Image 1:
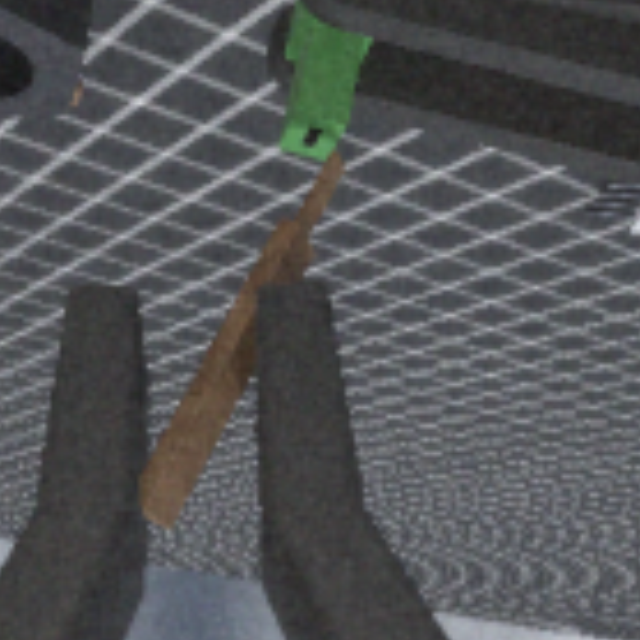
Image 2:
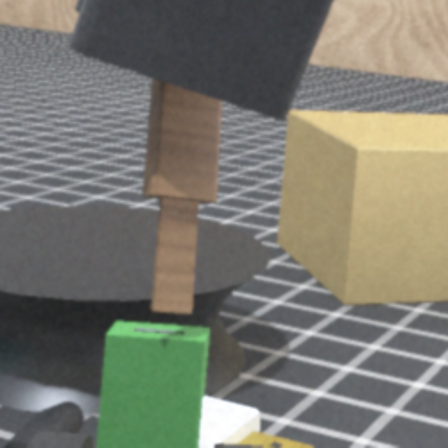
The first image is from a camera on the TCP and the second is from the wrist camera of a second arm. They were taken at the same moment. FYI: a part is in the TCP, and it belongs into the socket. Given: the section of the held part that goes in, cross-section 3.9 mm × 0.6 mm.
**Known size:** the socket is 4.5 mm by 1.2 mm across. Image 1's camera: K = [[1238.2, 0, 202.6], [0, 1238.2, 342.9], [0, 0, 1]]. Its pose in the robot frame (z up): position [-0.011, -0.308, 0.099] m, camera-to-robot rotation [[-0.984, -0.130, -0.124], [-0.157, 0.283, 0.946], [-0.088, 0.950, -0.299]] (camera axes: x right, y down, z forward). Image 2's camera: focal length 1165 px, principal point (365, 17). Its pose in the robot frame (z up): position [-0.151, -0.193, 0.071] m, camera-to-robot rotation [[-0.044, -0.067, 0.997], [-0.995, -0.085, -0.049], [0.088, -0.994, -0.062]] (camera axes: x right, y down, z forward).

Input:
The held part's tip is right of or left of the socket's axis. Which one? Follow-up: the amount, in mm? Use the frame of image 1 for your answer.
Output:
right, 3.5 mm
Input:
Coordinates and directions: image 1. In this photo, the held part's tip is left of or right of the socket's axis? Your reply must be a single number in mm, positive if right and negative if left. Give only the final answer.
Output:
3.5
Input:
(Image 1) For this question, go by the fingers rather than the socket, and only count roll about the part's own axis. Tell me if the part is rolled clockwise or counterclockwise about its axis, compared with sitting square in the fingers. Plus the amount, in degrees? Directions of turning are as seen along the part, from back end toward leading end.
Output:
Hard to tell from this view: somewhere between 4 deg clockwise and 28 deg counterclockwise. A closer look or another angle would help.
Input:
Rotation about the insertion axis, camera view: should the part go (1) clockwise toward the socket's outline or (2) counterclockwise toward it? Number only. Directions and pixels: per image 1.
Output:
1
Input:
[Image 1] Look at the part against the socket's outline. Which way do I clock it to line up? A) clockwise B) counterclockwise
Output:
A
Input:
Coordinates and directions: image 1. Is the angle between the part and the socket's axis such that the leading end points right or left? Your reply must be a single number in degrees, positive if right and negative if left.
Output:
15
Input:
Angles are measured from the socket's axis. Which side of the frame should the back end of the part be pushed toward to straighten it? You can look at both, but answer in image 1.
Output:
Right
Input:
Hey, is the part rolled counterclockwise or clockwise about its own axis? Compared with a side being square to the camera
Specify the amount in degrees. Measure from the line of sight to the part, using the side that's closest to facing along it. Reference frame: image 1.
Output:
Unclear from this view: probably between 10 deg counterclockwise and 72 deg counterclockwise. I'd look again from closer, or from another side.
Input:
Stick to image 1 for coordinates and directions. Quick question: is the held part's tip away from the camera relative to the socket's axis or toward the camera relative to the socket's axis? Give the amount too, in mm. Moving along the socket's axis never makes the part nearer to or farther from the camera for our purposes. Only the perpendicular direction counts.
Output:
toward, 0.8 mm
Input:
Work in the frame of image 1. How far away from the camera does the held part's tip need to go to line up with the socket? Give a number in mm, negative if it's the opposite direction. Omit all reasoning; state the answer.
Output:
0.8
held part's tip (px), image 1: (338, 159)
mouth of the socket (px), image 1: (311, 137)
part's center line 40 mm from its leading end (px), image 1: (177, 463)
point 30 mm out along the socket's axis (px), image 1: (262, 379)
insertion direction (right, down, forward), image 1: [0.20, -0.93, 0.31]
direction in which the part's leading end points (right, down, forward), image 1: [0.46, -0.84, 0.28]
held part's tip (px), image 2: (171, 312)
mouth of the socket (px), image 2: (159, 331)
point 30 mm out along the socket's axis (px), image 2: (186, 26)
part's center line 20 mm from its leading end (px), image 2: (186, 108)
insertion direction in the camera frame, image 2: [-0.08, 1.00, -0.06]
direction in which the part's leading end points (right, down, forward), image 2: [-0.02, 0.95, -0.31]
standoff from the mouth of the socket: 2.6 mm
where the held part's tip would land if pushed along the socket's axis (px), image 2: (169, 339)
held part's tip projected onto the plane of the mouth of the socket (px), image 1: (342, 139)
